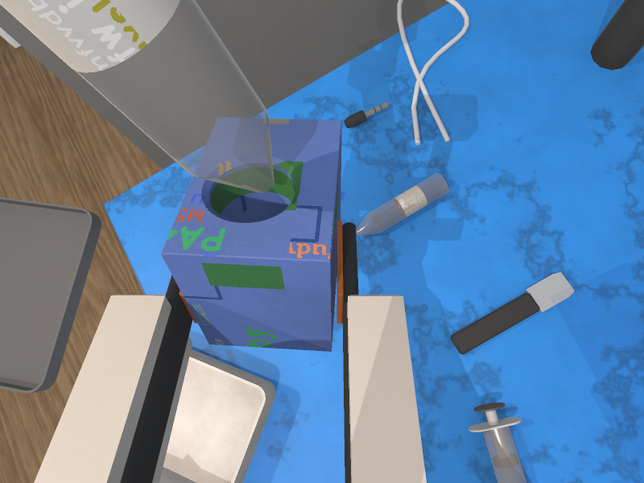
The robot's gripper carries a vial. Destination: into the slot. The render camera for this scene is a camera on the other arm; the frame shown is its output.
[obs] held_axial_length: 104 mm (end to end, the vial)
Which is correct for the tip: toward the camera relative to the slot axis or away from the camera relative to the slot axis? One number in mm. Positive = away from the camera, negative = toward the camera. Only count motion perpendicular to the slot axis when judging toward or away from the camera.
-1
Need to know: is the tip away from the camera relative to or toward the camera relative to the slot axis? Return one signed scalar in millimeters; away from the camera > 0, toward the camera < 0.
-1
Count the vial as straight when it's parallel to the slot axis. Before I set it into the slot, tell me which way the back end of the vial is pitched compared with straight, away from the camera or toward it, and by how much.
Toward the camera by 9°
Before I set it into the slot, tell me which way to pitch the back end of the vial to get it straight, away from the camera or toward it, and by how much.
Away from the camera by 9°
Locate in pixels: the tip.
(264, 183)
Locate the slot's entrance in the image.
(251, 186)
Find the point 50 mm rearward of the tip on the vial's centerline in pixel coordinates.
(130, 27)
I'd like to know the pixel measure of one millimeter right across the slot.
3.6
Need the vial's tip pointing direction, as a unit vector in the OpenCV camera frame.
[0.33, 0.40, 0.86]
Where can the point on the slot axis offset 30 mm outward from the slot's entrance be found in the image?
(230, 85)
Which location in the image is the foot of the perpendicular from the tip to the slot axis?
(251, 183)
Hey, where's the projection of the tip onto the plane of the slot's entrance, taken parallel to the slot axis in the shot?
(265, 187)
